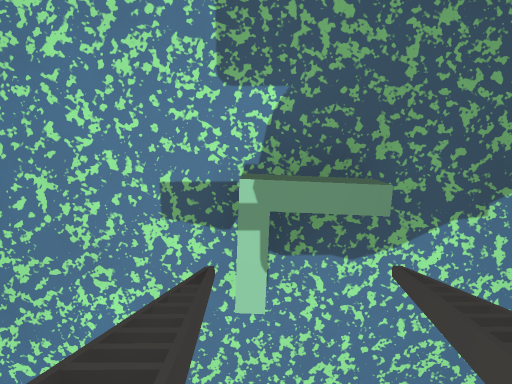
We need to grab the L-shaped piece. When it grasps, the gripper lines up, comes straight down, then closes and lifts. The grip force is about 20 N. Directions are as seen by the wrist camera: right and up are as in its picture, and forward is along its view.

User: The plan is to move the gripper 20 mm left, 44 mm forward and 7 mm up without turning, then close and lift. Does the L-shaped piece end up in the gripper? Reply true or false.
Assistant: true

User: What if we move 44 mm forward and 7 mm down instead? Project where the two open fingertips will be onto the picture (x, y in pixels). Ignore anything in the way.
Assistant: (224, 265) and (360, 264)

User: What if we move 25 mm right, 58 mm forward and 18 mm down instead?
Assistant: (265, 276) and (392, 276)

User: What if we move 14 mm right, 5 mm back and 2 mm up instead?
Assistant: (246, 268) and (429, 268)

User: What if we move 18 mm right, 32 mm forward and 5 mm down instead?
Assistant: (254, 265) and (399, 264)

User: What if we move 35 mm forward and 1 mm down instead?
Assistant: (222, 258) and (365, 258)

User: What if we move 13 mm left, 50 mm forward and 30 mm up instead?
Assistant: (203, 202) and (335, 201)

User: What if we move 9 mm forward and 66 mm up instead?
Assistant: (217, 130) and (384, 129)
